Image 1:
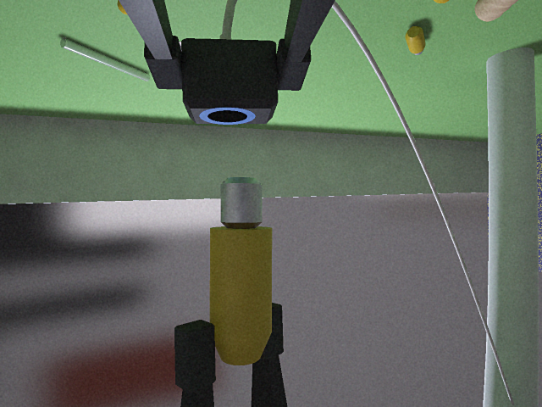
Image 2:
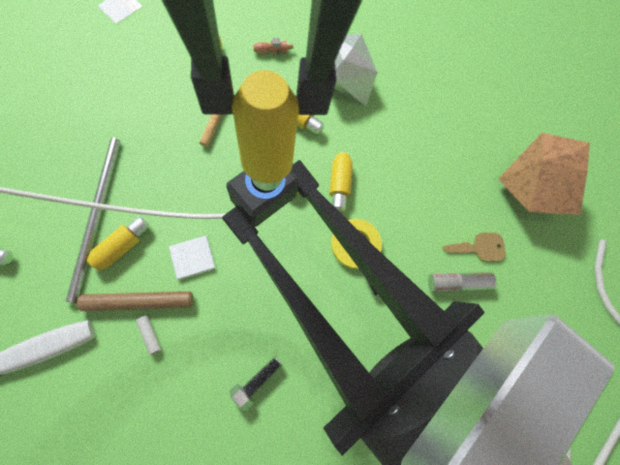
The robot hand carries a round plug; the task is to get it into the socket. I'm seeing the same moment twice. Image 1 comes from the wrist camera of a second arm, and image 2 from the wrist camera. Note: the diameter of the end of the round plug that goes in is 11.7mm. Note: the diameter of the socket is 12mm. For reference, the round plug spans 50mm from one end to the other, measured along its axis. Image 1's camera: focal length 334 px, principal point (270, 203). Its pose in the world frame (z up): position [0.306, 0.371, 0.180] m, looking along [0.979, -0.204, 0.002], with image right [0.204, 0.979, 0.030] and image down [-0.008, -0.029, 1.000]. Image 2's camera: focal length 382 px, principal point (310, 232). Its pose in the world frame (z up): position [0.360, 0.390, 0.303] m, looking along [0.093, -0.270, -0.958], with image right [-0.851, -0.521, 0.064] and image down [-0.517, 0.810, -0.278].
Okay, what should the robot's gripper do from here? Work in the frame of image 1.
Tilt the round plug's back end 2 degrees nearer to the camera, pivoting on its leading end. Move the round plug 4 mm to the left and 6 mm further from the camera. Then push it straight in.

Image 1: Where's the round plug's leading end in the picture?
(241, 178)

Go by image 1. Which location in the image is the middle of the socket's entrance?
(227, 116)

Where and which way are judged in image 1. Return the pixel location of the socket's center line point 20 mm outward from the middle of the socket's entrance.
(229, 182)

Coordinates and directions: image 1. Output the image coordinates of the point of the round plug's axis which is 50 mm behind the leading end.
(240, 355)

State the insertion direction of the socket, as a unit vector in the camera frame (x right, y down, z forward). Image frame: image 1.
[-0.03, -1.00, 0.05]

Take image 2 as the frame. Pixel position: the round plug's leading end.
(267, 177)

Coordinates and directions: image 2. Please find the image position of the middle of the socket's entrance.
(265, 179)

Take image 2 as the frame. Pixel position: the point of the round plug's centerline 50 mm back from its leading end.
(265, 89)

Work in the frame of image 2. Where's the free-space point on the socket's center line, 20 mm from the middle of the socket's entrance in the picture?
(264, 159)

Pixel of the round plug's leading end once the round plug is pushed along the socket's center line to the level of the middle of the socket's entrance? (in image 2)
(268, 195)

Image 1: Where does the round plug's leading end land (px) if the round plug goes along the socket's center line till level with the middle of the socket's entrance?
(239, 109)

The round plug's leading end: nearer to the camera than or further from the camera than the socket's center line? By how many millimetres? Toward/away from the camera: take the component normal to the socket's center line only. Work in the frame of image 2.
Nearer, 7 mm

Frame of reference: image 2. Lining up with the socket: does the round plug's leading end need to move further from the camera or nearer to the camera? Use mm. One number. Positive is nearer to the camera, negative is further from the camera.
-7
